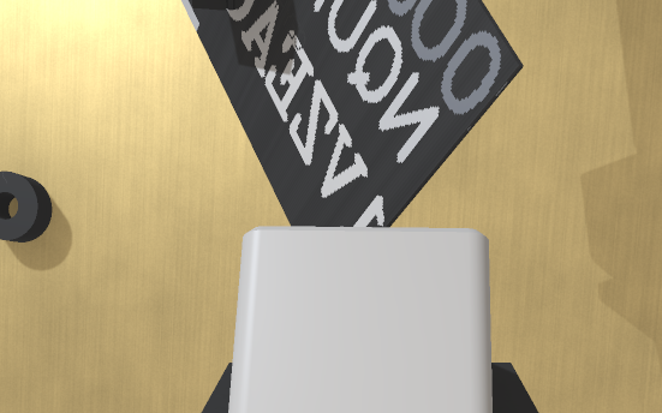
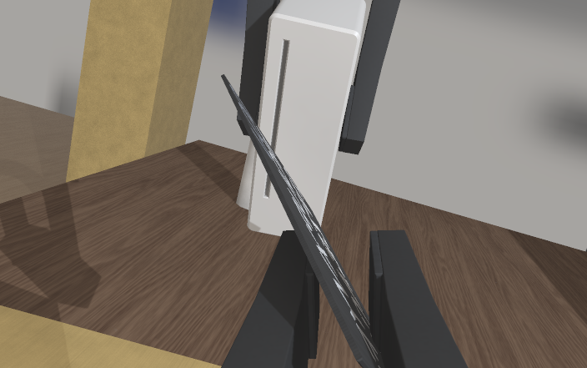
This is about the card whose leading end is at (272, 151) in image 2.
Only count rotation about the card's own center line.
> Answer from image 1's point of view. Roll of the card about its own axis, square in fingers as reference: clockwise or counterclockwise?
clockwise
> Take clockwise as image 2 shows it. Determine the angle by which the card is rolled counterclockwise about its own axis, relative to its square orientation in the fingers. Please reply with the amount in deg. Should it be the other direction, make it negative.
+22
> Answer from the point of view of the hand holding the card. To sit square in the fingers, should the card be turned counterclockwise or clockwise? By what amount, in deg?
clockwise, 22°
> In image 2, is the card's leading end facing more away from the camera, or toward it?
away
